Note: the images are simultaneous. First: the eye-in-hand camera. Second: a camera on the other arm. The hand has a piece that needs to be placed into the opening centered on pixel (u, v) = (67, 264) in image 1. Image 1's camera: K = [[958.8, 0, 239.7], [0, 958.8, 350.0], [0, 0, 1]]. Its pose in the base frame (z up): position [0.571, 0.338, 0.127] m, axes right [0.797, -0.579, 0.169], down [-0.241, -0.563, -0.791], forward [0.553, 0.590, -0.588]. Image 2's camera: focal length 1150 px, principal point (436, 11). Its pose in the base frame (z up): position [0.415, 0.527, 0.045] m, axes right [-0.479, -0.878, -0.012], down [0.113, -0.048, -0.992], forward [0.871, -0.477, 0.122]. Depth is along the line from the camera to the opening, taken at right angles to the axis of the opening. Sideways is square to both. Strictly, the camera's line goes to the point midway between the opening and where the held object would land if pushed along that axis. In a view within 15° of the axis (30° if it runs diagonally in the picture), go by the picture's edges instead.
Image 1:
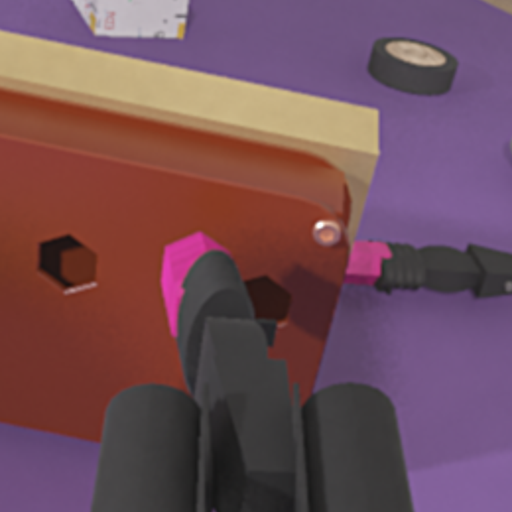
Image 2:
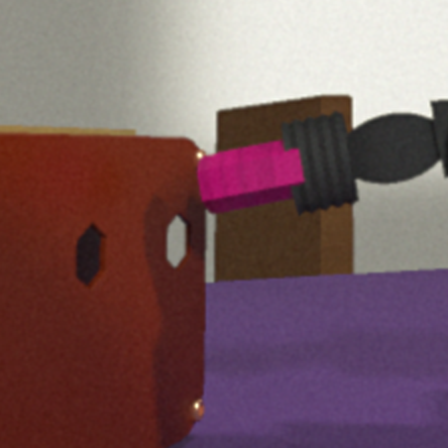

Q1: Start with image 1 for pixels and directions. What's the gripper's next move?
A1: Swing the piece's back end 11° to the left and 14° away from the viewer, pivoting on its tip. Shift the piece 21.7 mm to the left and 18.4 mm away from the viewer. Then push it straight in.
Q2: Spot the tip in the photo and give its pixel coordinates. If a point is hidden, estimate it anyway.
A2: (195, 265)
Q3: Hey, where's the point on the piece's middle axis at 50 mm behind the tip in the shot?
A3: (237, 410)
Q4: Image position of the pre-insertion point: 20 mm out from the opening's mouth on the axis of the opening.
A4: (37, 321)
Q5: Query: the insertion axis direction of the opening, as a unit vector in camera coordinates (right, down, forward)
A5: [0.11, -0.58, 0.81]
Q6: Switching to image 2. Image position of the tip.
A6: (204, 185)
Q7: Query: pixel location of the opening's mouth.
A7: (92, 256)
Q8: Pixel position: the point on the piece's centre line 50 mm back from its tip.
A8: (429, 140)
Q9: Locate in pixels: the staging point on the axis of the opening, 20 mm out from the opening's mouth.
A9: (184, 257)
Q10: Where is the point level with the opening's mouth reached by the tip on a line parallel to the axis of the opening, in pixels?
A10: (154, 185)
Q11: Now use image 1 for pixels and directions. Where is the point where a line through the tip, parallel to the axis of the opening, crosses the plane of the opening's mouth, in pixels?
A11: (204, 232)
